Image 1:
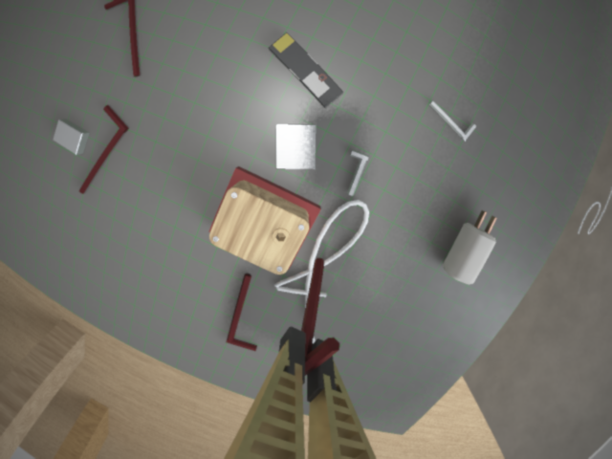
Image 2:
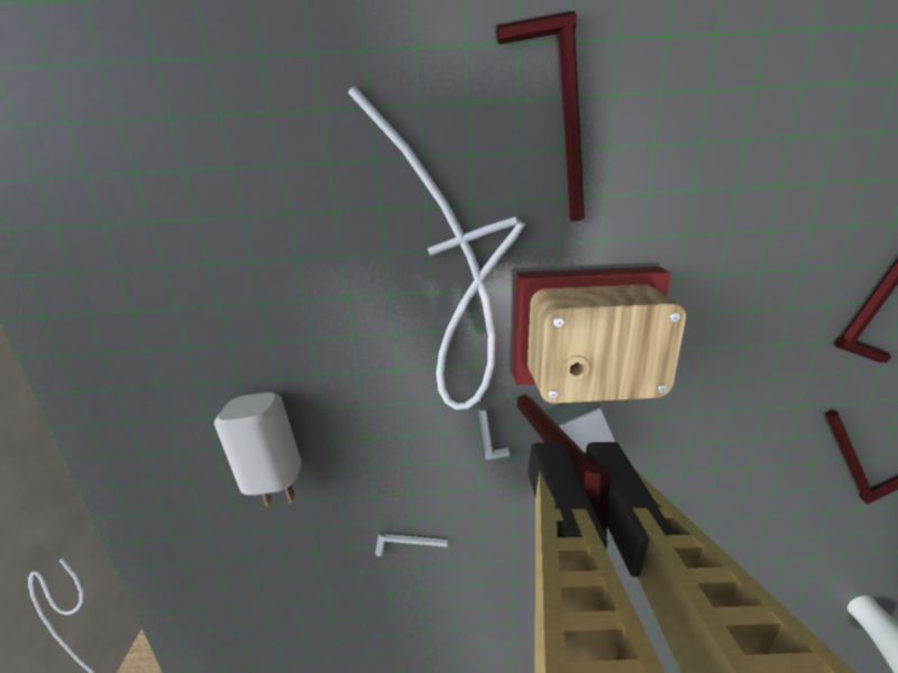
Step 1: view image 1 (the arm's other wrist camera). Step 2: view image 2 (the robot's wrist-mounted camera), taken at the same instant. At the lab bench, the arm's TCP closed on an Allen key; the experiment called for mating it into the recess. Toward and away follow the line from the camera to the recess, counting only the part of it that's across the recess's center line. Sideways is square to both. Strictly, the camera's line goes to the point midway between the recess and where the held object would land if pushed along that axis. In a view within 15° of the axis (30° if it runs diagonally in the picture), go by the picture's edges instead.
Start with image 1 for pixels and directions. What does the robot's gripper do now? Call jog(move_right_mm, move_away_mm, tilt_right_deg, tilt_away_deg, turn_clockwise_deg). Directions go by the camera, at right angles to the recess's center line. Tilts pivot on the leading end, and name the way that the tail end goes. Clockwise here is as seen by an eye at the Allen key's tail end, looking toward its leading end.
jog(-25.9, -7.6, 7, -16, -3)
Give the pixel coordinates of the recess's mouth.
(280, 237)
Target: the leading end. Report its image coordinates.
(319, 261)
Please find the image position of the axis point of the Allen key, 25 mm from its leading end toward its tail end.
(314, 289)
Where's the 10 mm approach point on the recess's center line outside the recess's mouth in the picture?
(279, 242)
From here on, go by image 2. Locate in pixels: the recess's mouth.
(576, 369)
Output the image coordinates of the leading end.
(523, 401)
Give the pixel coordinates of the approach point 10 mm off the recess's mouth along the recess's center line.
(584, 380)
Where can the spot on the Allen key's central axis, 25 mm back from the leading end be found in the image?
(539, 419)
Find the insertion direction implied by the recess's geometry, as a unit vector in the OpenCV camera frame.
[-0.05, -0.39, 0.92]
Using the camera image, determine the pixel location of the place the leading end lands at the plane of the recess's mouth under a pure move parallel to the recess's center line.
(515, 379)
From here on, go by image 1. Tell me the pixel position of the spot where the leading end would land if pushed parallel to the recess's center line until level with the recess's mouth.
(318, 249)
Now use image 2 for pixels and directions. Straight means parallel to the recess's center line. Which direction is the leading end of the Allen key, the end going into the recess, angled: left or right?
left
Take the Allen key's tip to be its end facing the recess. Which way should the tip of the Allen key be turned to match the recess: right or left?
Right
